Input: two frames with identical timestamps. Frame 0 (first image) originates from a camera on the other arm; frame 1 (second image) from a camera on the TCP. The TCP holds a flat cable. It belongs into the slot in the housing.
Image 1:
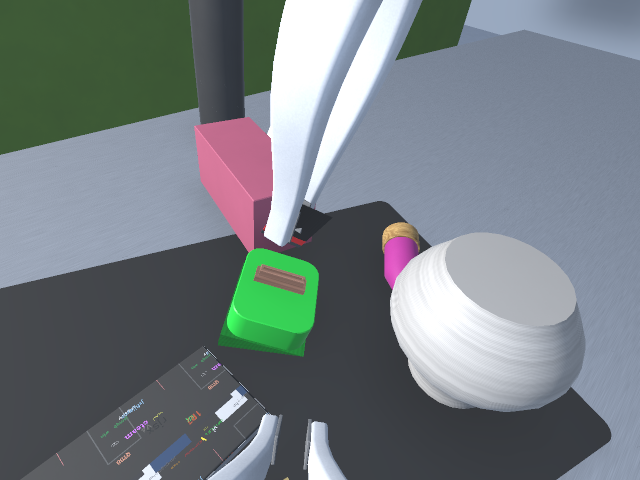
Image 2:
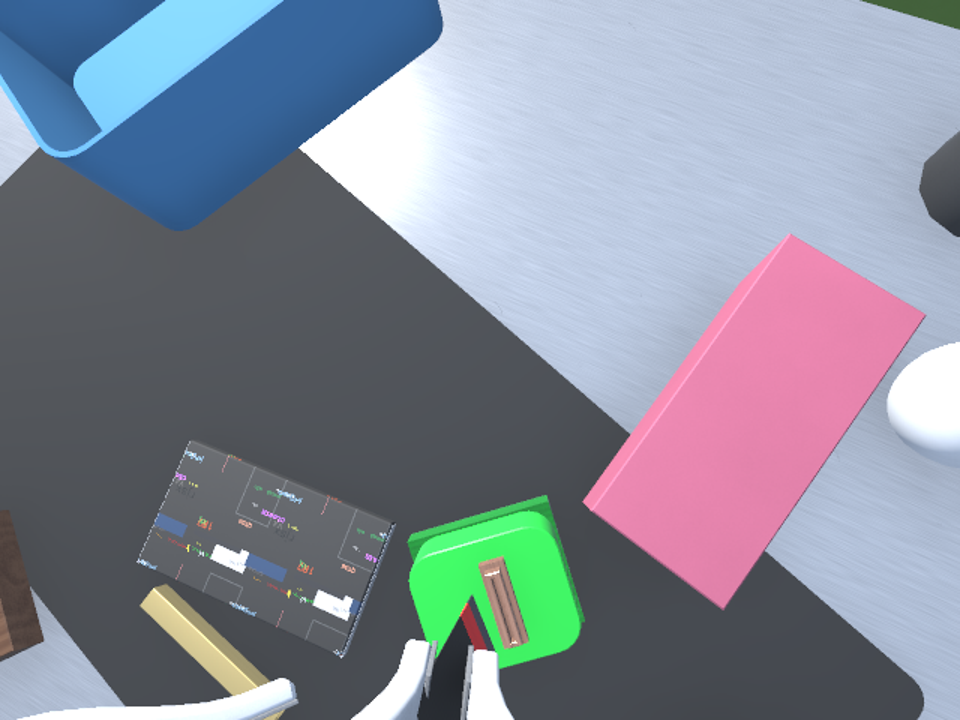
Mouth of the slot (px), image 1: (283, 273)
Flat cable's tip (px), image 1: (280, 239)
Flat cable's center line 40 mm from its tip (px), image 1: (307, 211)
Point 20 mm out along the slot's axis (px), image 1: (292, 252)
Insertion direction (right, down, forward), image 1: [-0.32, 0.70, 0.64]
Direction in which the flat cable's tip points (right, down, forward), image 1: [-0.41, 0.36, 0.84]
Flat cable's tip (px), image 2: (484, 626)
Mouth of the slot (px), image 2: (503, 610)
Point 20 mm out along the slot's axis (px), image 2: (502, 637)
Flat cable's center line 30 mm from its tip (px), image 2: (449, 700)
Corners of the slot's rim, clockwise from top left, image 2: (491, 579), (495, 578), (515, 641), (511, 643)
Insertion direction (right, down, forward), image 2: [0.05, -0.05, 1.00]
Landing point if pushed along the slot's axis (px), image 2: (488, 588)
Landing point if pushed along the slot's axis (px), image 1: (267, 272)
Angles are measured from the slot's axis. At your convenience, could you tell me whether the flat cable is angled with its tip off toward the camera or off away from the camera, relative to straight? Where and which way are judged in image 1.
Away
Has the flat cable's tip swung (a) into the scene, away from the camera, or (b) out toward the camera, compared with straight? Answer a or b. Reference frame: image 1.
a
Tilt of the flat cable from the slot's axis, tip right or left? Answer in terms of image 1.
Left
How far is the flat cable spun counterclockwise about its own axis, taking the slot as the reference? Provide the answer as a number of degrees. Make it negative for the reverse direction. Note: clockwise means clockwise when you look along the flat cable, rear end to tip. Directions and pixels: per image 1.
+1
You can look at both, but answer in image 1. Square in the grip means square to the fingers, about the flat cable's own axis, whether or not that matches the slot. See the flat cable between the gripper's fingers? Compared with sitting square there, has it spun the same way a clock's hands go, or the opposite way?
It has spun the opposite way to a clock's hands, by 29°.
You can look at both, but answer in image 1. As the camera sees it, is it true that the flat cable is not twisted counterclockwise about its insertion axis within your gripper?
No
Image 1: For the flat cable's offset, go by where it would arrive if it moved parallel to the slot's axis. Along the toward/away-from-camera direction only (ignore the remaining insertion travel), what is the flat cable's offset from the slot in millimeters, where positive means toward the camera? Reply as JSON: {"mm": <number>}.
{"mm": 4}
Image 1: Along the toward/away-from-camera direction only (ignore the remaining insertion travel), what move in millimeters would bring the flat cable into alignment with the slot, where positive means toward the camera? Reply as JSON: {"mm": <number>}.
{"mm": -4}
